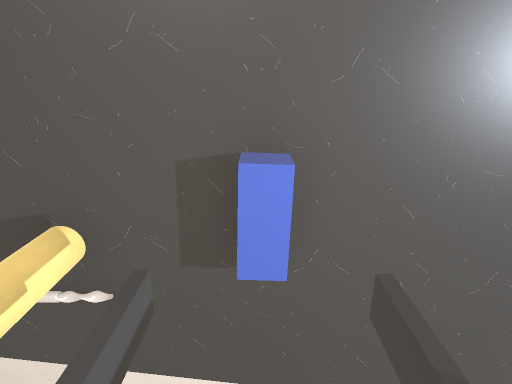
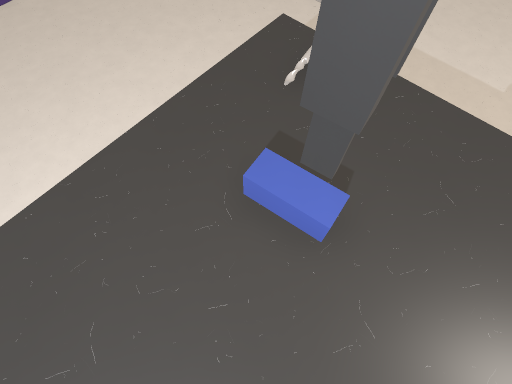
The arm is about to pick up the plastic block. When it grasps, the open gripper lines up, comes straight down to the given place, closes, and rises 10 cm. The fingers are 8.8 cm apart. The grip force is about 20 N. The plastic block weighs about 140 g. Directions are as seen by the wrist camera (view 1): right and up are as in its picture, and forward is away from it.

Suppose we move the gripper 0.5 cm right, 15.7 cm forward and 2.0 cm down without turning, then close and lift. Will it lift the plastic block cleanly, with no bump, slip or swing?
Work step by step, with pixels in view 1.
Open fingertips: (214, 258) and (313, 260)
Their height above the table: 1.0 cm
Way in: clear.
The fingers overlap it by 2.9 cm from their tips.
Width at the pads: 3.9 cm
Once gripped, the pads press on it head-on.
Weight: about 140 g
Center of mass: (263, 215), 4.5 cm horizontally from the middle of where it's gripped
The pads can hold that.
Answer: Yes

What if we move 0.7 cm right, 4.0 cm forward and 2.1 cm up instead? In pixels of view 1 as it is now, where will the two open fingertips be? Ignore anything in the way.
(189, 227) and (356, 230)

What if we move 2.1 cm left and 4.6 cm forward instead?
(140, 265) and (301, 267)
